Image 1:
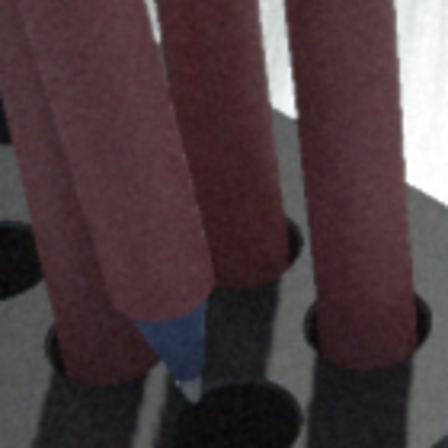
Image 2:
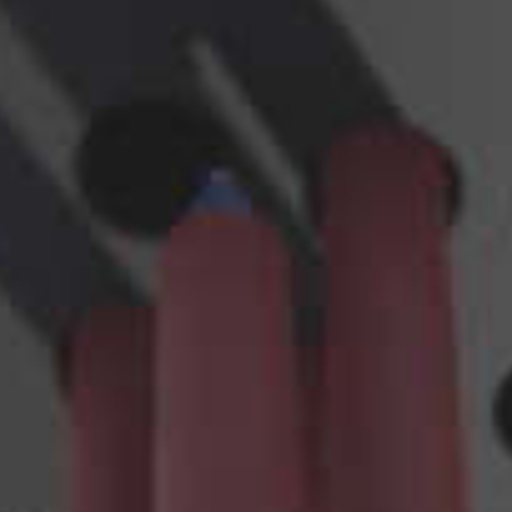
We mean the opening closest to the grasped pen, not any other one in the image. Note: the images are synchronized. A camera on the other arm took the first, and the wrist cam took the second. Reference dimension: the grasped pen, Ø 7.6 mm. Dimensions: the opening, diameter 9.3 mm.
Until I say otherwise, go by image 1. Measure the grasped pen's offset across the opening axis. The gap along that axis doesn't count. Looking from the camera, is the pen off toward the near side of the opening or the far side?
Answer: Far side
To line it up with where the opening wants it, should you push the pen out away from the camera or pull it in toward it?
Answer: Pull in
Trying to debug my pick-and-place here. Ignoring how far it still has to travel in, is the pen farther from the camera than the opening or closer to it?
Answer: Farther
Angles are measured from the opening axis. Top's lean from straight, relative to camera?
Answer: 2° toward the camera.
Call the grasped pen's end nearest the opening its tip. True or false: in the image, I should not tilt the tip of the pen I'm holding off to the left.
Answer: False
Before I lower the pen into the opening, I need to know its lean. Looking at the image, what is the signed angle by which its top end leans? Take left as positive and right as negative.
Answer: 4°
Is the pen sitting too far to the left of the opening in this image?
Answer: Yes
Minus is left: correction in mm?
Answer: 2.7 mm
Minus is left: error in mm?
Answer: -2.7 mm
